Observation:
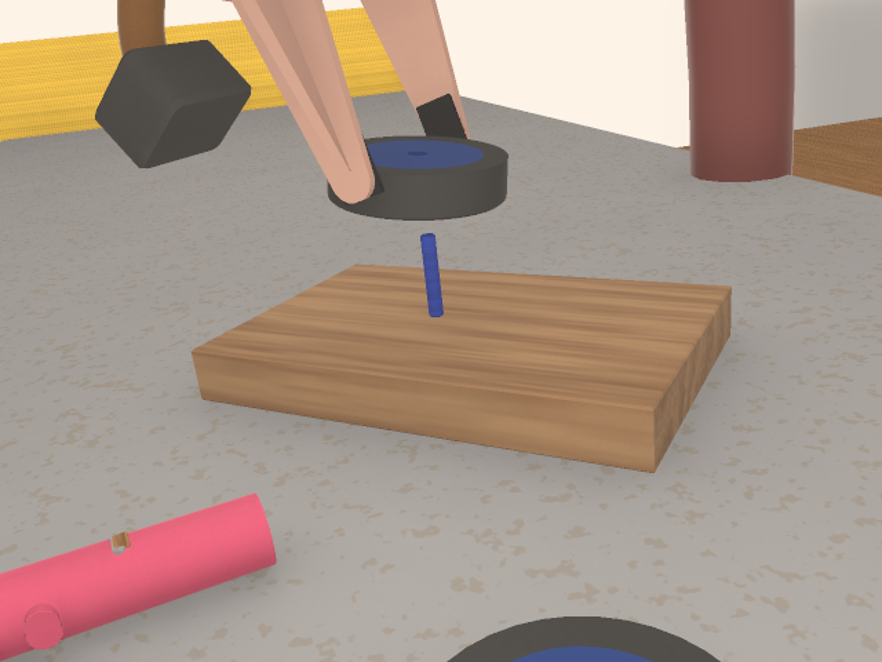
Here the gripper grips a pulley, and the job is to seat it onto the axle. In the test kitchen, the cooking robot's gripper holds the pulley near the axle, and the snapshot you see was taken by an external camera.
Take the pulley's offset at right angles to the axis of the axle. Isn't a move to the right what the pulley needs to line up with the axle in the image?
Yes
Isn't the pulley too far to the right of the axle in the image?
No
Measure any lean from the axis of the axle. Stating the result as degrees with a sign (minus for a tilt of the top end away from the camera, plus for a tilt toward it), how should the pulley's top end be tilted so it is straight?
-4°
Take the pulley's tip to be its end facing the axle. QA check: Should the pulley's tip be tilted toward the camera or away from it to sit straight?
The tip should be tilted 4° toward the camera.
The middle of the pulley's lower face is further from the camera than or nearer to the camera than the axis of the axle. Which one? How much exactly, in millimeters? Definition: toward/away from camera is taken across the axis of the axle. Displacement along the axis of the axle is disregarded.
6 mm nearer
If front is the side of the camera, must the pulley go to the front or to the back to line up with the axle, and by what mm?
To the back, 6 mm.
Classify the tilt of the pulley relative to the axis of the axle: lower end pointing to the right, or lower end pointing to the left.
Left
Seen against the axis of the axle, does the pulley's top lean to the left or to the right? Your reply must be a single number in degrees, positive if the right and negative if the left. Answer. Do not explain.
+6
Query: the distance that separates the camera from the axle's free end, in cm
25.9 cm
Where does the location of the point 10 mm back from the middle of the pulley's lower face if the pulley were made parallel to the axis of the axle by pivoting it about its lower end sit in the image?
(413, 161)
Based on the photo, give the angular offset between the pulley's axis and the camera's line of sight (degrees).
75
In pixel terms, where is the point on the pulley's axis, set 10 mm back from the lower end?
(417, 161)
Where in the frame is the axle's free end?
(427, 234)
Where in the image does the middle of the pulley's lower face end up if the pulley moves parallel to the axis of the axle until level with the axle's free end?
(422, 240)
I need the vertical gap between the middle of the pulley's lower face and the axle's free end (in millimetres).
13
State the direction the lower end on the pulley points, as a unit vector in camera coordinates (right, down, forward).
[-0.02, 0.91, 0.41]
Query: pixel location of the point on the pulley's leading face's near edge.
(419, 221)
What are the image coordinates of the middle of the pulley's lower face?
(417, 195)
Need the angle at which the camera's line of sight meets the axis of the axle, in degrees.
76
